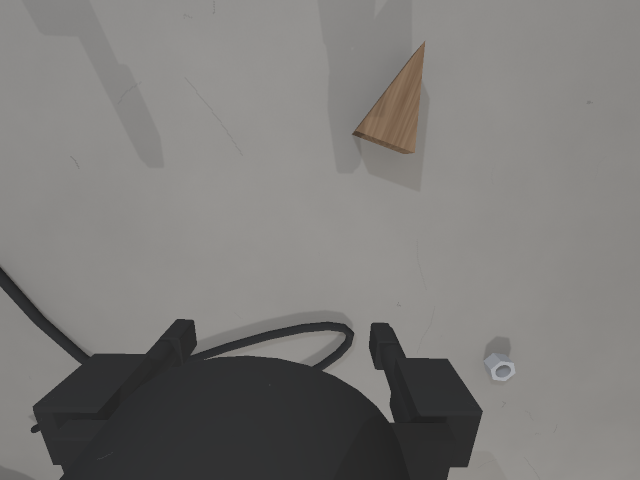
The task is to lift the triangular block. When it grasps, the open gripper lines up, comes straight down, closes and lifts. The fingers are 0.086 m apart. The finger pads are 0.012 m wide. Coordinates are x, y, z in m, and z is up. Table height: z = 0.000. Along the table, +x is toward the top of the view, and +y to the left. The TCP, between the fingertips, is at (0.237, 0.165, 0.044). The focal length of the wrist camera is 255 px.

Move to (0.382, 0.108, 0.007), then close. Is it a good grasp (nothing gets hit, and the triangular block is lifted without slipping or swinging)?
No.

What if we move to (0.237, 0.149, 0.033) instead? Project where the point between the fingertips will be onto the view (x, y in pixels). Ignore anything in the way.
(315, 321)

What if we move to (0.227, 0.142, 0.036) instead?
(327, 339)

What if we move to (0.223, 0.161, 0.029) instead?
(294, 339)
